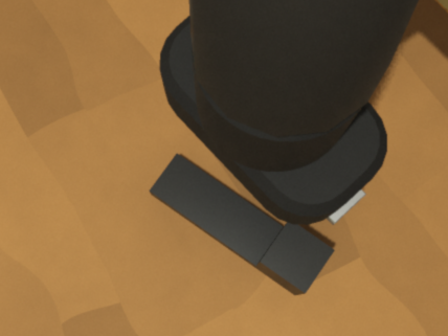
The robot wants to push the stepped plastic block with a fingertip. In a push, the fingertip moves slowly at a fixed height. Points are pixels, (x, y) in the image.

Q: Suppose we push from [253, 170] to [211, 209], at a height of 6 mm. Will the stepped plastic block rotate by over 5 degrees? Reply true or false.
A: true
